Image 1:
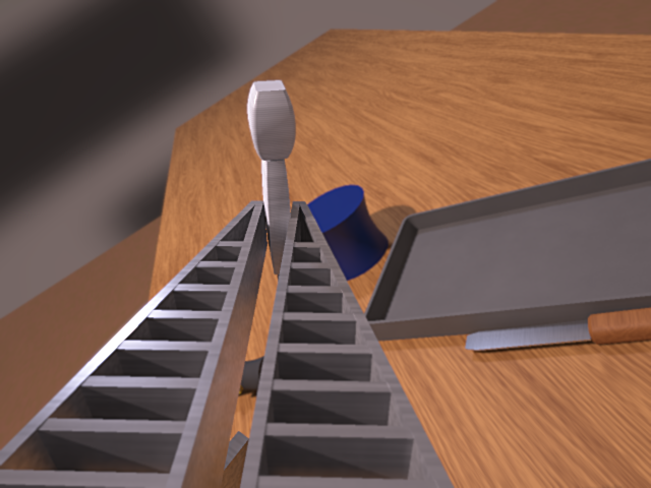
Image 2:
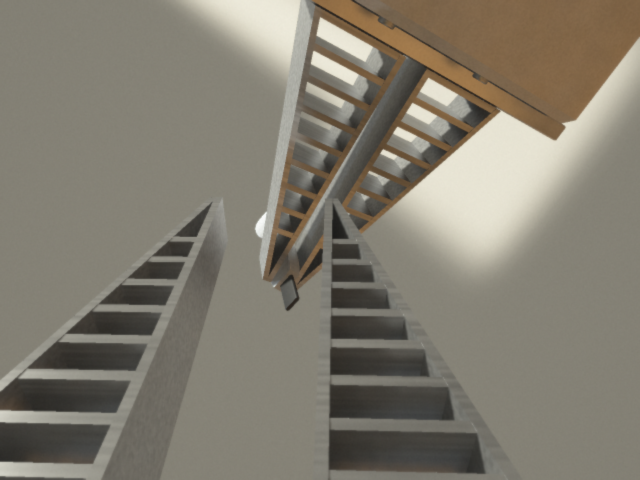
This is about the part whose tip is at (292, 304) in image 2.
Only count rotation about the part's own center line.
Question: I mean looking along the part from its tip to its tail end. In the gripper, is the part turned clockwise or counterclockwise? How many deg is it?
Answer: 13 degrees clockwise
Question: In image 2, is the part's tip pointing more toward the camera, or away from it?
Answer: Toward
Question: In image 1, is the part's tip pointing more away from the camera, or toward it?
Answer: Away
